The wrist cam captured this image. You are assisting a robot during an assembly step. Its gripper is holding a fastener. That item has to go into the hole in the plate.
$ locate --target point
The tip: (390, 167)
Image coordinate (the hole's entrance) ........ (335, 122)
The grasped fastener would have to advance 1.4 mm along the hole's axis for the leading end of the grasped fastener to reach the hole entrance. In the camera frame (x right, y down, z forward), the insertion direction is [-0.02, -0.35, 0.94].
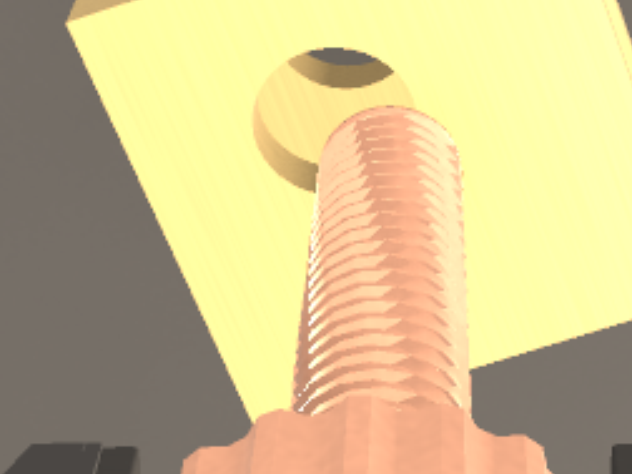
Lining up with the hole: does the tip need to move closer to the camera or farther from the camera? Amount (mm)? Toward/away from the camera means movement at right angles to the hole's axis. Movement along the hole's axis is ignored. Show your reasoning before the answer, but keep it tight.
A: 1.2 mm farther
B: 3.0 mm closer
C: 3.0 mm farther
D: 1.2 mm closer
Tip at (390, 167), hole at (335, 122)
Gap along the axis ≈ 1.4 mm
Pushed straight in, it lands at (390, 158)
Its miss has a component of 32.5 px farther from the camera
Scale that way ≈ 10.85 px/mm
Offset = 32.5 / 10.85 = 3.0 mm
=> B
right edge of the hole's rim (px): (417, 127)
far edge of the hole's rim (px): (330, 195)
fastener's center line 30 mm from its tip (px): (381, 387)
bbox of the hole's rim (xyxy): [252, 47, 417, 195]
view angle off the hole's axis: 28 deg
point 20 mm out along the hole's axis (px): (321, 253)
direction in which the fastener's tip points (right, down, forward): [-0.02, -0.35, 0.94]
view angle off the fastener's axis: 29 deg
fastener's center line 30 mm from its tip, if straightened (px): (381, 387)
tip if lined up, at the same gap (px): (334, 130)
